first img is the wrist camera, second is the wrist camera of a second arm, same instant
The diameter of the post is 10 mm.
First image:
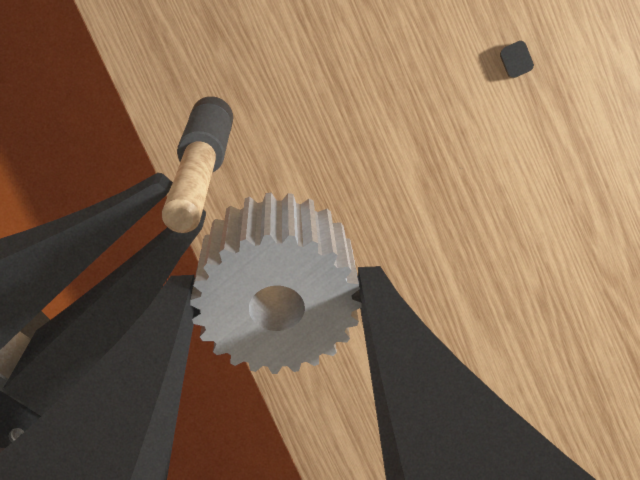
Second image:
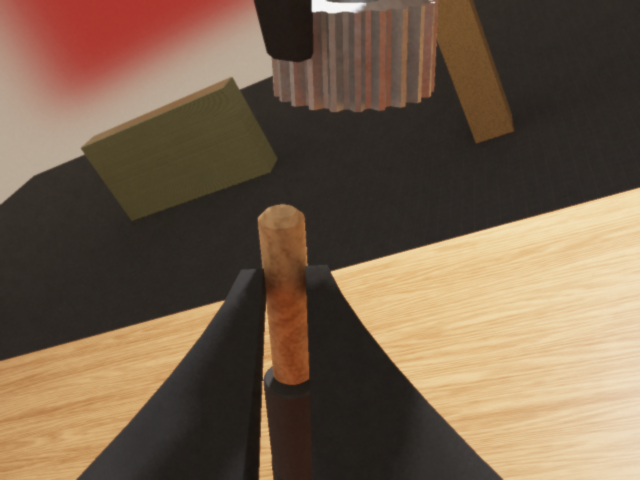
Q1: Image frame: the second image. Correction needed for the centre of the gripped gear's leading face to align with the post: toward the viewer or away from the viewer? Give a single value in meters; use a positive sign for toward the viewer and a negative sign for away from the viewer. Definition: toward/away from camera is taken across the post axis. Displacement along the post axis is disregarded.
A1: 0.0190

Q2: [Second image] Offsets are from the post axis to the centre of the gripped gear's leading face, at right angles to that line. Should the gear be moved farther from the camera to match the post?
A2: No

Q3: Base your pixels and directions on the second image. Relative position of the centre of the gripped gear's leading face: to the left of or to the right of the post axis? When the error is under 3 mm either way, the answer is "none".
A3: right
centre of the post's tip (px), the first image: [180, 219]
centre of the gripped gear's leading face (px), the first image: [277, 260]
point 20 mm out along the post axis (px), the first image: [167, 259]
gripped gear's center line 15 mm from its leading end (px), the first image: [277, 297]
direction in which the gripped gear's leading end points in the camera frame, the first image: [-0.07, -0.49, 0.87]
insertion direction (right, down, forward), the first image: [-0.06, -0.49, 0.87]
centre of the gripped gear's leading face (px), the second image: [353, 89]
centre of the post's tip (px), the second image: [280, 211]
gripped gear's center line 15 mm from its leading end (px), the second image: [352, 19]
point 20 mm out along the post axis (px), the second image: [273, 120]
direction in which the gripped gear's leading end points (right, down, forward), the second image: [0.03, 0.89, 0.46]
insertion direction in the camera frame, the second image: [0.04, 0.88, 0.46]
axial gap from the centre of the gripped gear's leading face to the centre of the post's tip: 0.0206 m
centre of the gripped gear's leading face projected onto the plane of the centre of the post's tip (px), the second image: [355, 173]
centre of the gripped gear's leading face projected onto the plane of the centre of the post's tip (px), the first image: [278, 220]
